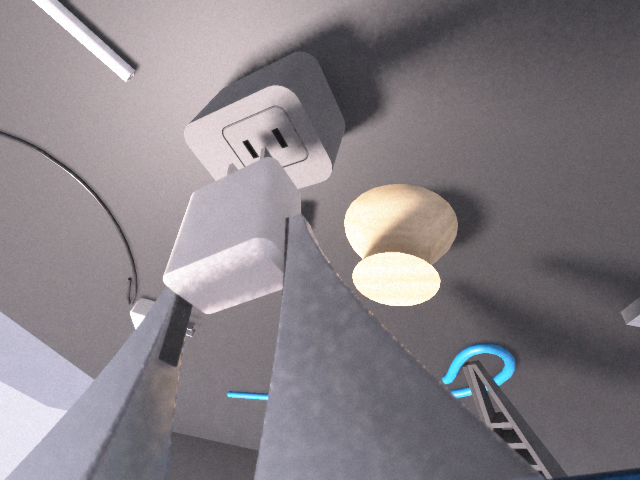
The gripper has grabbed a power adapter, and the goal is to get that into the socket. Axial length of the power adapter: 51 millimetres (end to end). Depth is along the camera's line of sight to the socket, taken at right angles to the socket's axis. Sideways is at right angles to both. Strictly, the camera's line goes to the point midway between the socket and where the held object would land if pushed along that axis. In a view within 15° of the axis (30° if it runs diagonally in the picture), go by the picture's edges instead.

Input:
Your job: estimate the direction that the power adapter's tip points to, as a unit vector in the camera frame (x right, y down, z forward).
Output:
[-0.04, -0.72, 0.70]

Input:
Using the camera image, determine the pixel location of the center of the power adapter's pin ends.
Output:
(252, 162)

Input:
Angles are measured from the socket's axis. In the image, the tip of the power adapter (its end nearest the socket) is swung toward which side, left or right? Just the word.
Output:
left

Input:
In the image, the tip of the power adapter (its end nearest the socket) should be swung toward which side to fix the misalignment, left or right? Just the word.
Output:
right

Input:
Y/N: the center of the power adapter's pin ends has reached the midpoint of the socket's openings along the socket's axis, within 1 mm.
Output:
No

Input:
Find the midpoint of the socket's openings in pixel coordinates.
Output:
(265, 144)

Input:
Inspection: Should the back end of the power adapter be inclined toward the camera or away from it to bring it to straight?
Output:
The back end should be inclined 8° away from the camera.

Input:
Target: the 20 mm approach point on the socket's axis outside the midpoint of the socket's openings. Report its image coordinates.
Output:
(245, 177)

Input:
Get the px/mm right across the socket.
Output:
3.0

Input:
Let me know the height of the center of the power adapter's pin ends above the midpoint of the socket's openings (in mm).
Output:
10.5 mm

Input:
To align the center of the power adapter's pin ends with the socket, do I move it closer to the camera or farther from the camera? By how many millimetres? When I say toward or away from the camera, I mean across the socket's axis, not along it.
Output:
Closer, 1.3 mm

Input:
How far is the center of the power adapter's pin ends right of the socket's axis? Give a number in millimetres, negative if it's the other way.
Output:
-0.4

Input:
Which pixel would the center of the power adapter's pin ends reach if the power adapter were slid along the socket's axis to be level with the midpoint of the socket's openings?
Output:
(262, 145)

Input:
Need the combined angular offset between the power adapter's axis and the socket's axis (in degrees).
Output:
14 deg

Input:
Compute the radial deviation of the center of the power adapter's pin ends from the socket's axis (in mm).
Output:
1.4 mm
